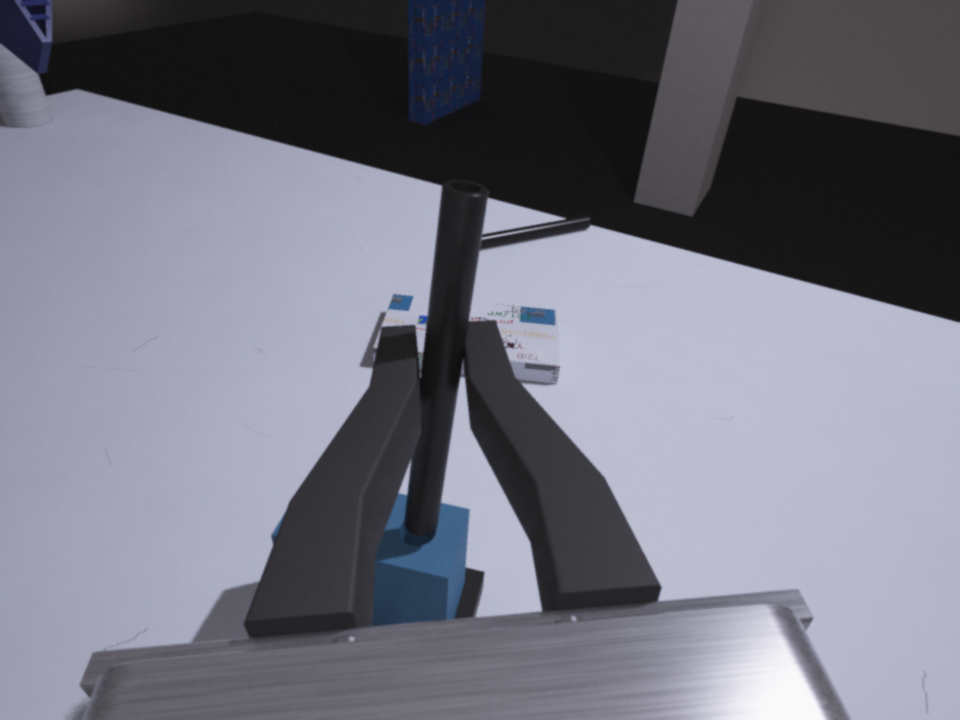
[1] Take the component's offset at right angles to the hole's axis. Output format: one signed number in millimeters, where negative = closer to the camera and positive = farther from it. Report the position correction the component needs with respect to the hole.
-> 2.6
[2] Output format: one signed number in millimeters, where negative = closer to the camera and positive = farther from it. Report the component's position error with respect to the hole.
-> -2.6
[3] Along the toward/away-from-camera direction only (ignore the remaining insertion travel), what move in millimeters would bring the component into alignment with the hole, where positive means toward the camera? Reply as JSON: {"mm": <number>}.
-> {"mm": -2.6}
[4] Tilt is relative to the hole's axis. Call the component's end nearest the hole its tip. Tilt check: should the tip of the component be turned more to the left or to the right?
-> right
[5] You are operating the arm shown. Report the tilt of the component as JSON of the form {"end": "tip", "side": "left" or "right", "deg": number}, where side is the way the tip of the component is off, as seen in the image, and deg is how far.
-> {"end": "tip", "side": "left", "deg": 5}
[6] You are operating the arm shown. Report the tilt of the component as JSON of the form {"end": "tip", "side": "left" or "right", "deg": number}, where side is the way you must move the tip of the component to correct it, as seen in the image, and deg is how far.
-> {"end": "tip", "side": "right", "deg": 5}
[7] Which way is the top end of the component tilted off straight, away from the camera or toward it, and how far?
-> Away from the camera, 5 degrees
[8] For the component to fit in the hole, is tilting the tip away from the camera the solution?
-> Yes
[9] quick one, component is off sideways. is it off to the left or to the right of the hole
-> to the right
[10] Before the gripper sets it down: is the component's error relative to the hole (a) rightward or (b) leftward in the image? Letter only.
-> a
